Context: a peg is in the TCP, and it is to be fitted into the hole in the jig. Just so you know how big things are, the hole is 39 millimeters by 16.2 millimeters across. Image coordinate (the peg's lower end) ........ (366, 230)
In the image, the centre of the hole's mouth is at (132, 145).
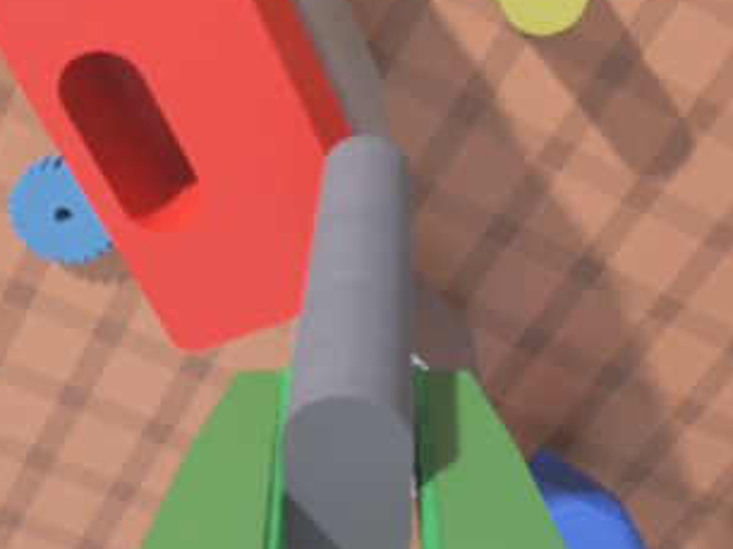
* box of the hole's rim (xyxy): [58, 51, 203, 231]
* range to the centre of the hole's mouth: 18.2 cm
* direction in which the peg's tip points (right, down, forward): [0.05, -0.40, 0.91]
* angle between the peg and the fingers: 3°
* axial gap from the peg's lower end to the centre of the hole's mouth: 10.2 mm
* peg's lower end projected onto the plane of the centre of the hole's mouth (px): (366, 201)

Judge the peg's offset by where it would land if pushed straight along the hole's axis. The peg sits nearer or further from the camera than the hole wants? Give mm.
Further, 2.3 mm.

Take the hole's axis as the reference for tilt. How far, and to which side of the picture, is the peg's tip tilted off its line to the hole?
3° to the right

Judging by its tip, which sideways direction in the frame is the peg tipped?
Right

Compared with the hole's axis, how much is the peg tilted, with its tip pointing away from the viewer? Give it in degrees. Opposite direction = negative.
-2

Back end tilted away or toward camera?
away

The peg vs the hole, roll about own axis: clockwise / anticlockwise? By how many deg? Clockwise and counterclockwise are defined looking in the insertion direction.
clockwise, 23°

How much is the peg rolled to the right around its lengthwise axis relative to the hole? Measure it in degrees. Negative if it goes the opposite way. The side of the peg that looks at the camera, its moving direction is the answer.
+23
